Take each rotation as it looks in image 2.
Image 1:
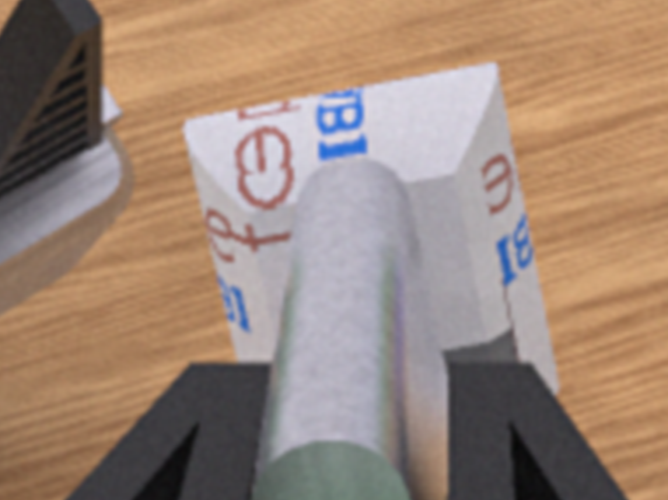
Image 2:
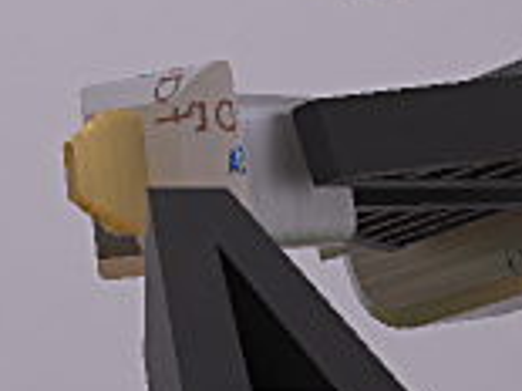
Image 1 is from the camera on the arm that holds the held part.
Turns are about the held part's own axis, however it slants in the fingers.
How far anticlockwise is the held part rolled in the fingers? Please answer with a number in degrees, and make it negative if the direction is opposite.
-10.6
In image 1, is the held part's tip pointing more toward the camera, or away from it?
away
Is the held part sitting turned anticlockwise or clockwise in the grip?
clockwise
